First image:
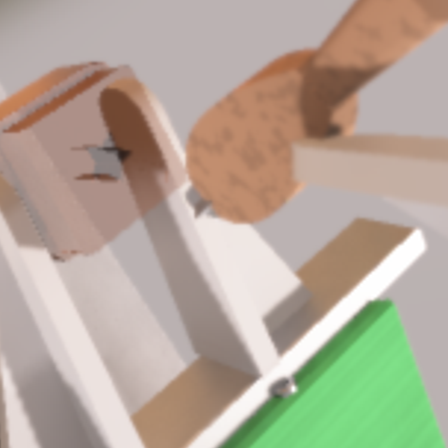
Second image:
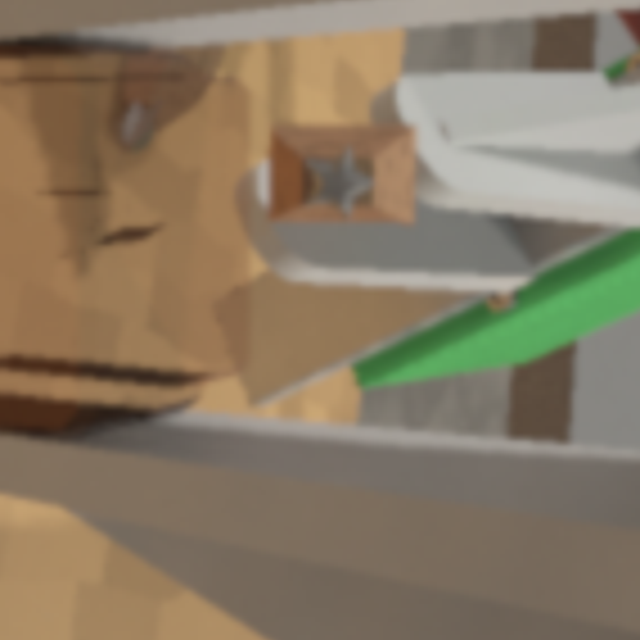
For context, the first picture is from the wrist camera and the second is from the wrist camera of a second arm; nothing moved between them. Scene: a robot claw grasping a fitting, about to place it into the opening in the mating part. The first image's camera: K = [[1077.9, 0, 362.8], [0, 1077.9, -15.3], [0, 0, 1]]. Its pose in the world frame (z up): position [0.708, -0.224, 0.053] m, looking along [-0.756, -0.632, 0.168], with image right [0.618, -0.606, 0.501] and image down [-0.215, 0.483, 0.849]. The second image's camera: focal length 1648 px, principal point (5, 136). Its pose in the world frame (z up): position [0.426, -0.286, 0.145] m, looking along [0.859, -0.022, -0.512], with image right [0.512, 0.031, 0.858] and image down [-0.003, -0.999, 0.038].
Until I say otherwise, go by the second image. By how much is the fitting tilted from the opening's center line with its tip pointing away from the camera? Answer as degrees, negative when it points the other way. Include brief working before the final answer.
Tip at (335, 185)
50 mm back along its center line: (346, 164)
If it were straight, that would be at (527, 175)
The difference has a component of 165.4 px away from the camera
At about 8.25 px/mm, that's 165.4 / 8.25 = 20.0 mm
Its rear end leans asin(20.0 / 50) = 24° that way, so its tip points toward the camera
Final answer: -24

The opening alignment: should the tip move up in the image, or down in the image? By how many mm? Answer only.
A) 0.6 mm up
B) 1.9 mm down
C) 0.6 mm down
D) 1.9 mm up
B

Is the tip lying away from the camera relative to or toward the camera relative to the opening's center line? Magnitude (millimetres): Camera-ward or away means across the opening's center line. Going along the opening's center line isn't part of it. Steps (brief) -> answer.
The second image: tip at (335, 185), opening at (122, 222)
The first image: tip at (200, 206), opening at (108, 158)
Let g be the gap along the axis, d the offset away from the second image's camera, and s the offset downward in the second image
s ≈ -1.9 mm
In the second image it looks 19.2 mm out along the axis: 0.54 g - 0.84 d - 0.01 s = 19.2
In the first image it looks 7.2 mm across the axis (down is positive): -0.89 d - 0.46 s = 7.2
Solving: g = 24.5 mm, d = -7.1 mm
Final answer: toward, 7.1 mm

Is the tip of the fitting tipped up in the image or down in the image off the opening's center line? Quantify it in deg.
down, 3°
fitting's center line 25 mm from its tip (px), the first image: (261, 146)
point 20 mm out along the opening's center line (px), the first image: (174, 156)
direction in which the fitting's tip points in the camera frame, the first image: [-0.43, 0.47, 0.78]
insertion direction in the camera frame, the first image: [-0.66, 0.13, 0.74]
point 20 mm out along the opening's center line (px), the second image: (242, 213)
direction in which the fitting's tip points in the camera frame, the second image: [-0.22, 0.02, -0.98]
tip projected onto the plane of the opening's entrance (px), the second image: (198, 192)
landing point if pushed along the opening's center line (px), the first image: (116, 203)
